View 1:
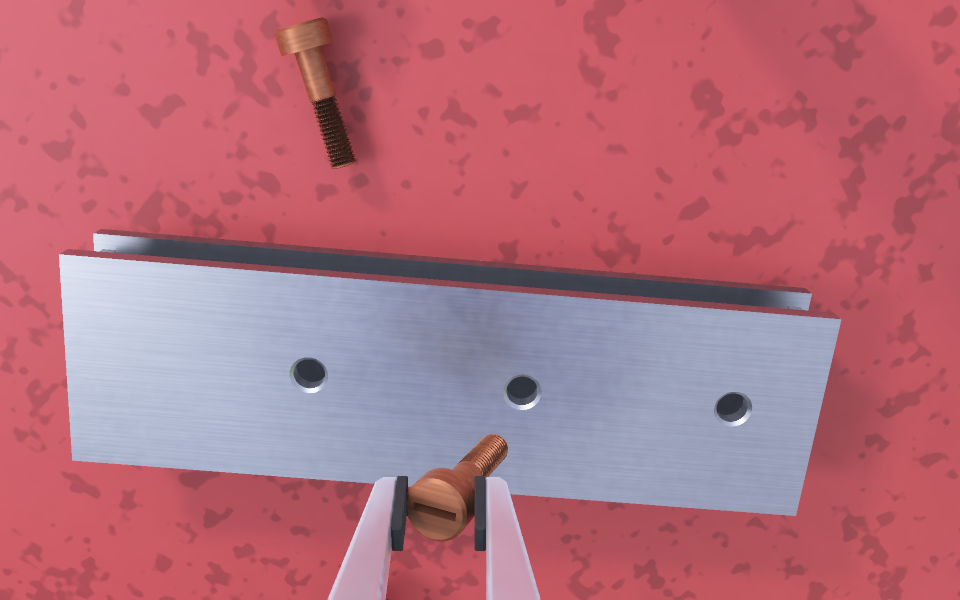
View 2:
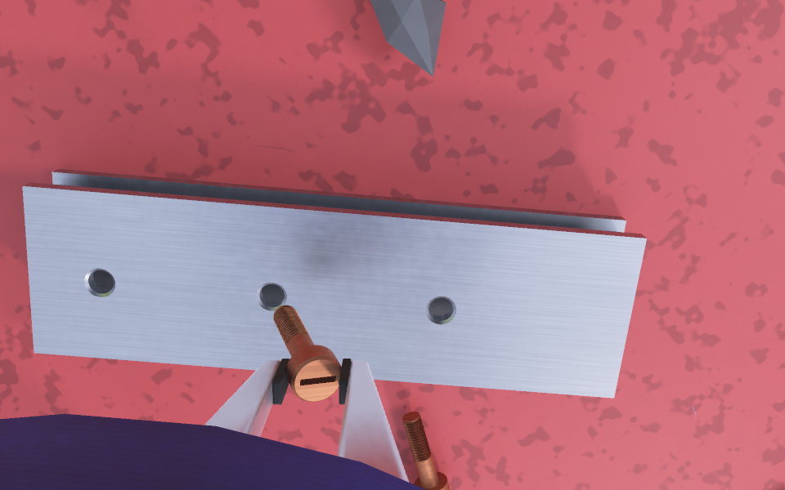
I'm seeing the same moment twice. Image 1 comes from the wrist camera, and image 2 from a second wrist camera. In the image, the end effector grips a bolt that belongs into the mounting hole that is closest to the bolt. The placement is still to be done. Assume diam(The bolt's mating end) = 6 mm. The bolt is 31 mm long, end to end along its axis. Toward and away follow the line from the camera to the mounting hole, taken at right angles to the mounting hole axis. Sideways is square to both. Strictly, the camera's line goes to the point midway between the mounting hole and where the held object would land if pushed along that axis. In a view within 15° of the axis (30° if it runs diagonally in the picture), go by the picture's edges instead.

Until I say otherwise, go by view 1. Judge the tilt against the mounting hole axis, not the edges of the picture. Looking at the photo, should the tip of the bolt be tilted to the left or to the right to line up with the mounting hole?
To the left.
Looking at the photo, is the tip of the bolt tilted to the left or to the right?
To the right.
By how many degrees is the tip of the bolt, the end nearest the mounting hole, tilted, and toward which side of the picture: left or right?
20° to the right
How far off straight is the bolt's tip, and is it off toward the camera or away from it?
8°, away from the camera
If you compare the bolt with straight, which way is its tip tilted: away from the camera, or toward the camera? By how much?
Away from the camera, 8 degrees
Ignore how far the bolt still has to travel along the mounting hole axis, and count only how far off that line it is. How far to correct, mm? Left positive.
-6.7 mm
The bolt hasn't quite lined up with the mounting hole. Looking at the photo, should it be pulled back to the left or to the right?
It should be pulled back to the right.
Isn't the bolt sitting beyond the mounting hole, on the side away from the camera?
Yes
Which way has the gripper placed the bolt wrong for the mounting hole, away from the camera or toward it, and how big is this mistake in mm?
Away from the camera, 2.4 mm.
